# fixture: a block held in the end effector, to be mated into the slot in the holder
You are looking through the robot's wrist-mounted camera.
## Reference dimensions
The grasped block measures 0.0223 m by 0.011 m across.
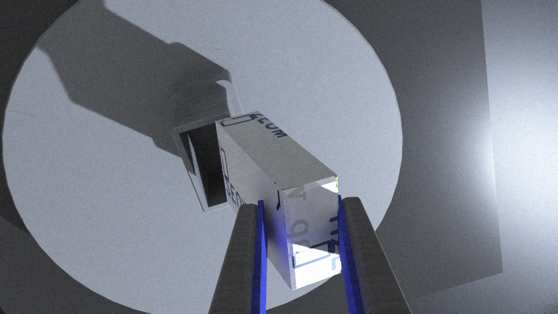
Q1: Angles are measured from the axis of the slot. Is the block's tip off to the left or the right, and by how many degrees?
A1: The left, 17°
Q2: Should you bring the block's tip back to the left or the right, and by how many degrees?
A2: The right, 17°
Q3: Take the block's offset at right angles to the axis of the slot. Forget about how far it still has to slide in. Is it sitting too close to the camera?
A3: Yes
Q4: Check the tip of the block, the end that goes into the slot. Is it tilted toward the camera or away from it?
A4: Away from it
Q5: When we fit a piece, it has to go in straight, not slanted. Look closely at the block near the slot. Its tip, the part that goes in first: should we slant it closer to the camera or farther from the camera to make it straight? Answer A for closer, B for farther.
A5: A
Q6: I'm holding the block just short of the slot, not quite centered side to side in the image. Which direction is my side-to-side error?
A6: Rightward.
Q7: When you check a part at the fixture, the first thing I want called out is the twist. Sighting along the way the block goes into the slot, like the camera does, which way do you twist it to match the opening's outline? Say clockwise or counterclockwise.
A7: counterclockwise
